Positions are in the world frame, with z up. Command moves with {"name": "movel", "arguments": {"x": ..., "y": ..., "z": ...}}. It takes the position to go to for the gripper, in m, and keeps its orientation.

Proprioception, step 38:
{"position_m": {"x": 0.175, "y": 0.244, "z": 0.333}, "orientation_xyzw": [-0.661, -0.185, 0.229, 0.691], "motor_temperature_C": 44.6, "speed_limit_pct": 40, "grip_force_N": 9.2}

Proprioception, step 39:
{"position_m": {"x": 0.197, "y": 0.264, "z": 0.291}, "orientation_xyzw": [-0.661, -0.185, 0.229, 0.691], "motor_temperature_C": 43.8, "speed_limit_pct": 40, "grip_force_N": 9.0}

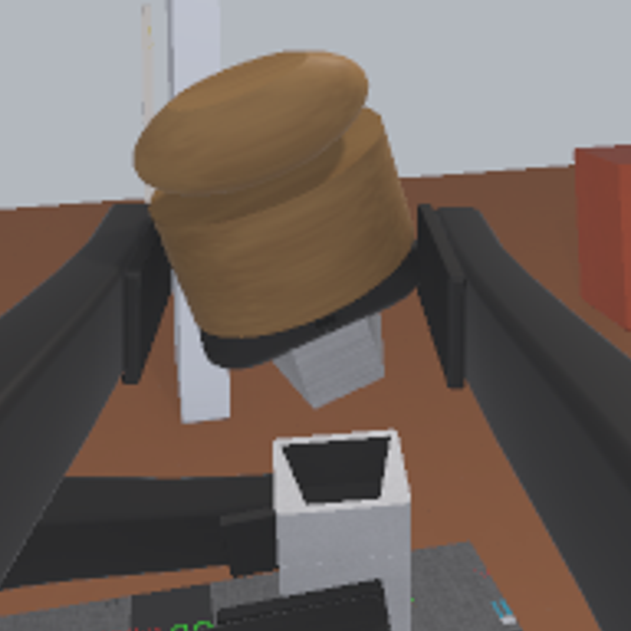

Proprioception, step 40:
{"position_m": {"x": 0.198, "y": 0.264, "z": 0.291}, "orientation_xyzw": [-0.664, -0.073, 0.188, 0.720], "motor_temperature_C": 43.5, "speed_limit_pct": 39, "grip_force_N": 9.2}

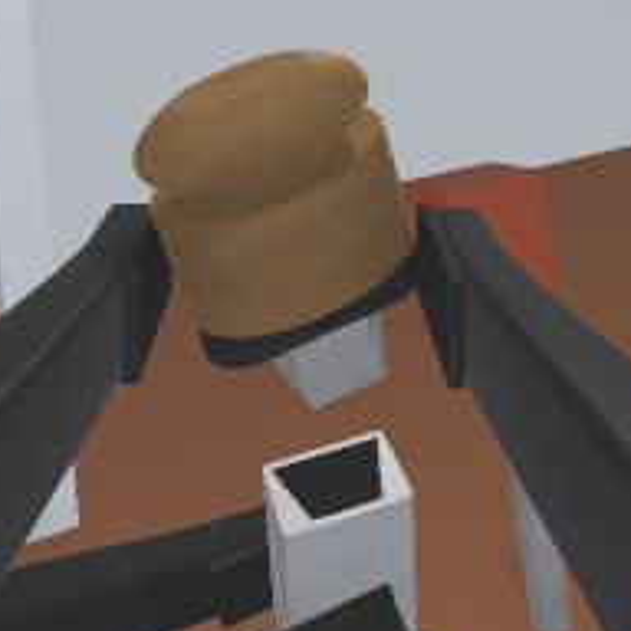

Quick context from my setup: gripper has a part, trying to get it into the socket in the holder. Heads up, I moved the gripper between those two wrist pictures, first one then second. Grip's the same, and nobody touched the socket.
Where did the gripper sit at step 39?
{"x": 0.197, "y": 0.264, "z": 0.291}

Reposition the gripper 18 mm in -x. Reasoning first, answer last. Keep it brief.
Now at {"x": 0.198, "y": 0.264, "z": 0.291}
Move by {"x": -0.018, "y": 0.000, "z": 0.000}
x: 0.198 - 0.018 = 0.180
y: 0.264 + 0.000 = 0.264
z: 0.291 + 0.000 = 0.291
Answer: {"name": "movel", "arguments": {"x": 0.180, "y": 0.264, "z": 0.291}}
